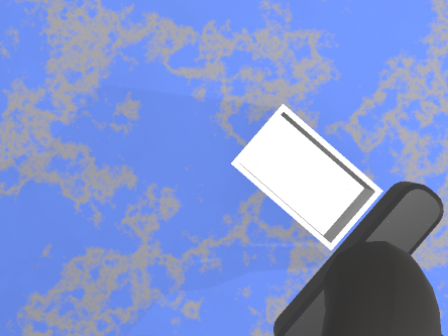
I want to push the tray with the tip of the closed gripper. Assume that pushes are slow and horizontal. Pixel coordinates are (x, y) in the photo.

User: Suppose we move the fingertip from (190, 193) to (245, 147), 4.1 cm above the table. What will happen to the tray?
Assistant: It slides, and turns clockwise by about 15° (seen from above).
